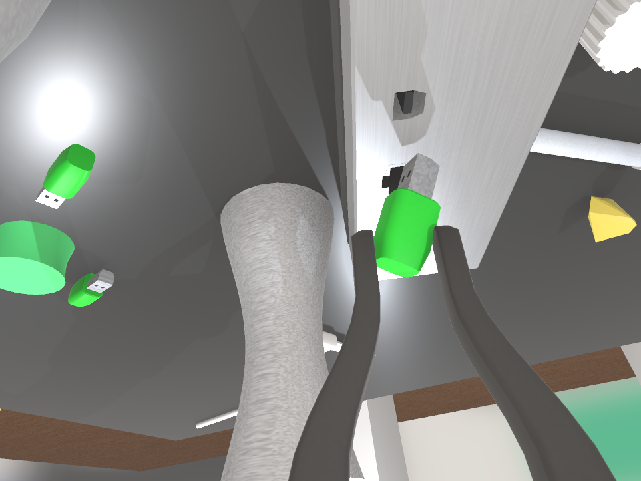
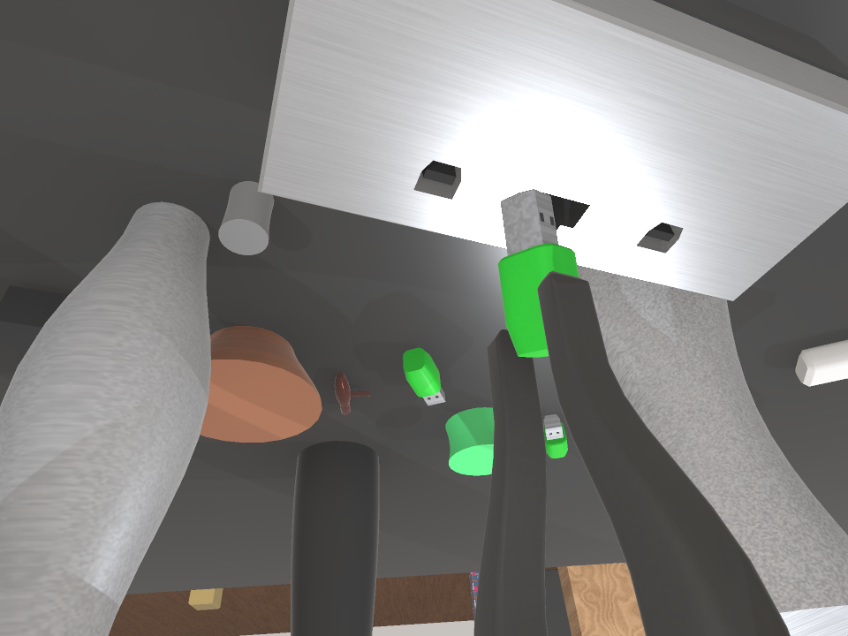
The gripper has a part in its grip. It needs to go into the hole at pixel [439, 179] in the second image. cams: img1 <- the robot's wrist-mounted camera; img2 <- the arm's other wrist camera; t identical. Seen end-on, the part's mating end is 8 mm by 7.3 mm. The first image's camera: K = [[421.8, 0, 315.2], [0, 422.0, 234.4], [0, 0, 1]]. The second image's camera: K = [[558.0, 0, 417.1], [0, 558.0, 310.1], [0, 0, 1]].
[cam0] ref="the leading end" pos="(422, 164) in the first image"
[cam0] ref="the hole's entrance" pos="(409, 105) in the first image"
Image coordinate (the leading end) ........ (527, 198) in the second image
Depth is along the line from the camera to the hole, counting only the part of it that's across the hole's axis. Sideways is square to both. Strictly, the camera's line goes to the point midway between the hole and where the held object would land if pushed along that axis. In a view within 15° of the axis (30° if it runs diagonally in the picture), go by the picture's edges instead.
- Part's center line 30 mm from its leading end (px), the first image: (395, 264)
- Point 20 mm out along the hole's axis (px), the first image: (429, 162)
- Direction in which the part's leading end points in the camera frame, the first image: [0.31, -0.88, 0.35]
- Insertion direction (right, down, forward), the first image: [-0.09, -0.81, 0.58]
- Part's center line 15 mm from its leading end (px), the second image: (537, 270)
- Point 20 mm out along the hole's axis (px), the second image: (449, 248)
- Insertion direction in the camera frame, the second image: [-0.06, -0.76, 0.64]
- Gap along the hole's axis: 4.9 mm
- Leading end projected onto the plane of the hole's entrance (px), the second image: (522, 183)
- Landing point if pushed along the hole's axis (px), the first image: (418, 151)

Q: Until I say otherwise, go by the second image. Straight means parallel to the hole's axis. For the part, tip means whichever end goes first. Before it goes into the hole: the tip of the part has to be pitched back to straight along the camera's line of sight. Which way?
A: Away from the lens

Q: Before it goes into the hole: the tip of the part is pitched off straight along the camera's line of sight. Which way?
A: Toward the lens

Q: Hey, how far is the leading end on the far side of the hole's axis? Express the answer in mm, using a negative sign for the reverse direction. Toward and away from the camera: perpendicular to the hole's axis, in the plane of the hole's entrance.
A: +5.8

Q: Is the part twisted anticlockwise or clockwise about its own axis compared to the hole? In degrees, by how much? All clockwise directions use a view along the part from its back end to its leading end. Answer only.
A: Clockwise, 23°

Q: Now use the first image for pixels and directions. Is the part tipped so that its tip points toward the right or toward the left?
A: Its tip points toward the right.

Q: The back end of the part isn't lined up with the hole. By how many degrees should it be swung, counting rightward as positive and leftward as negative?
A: +27°
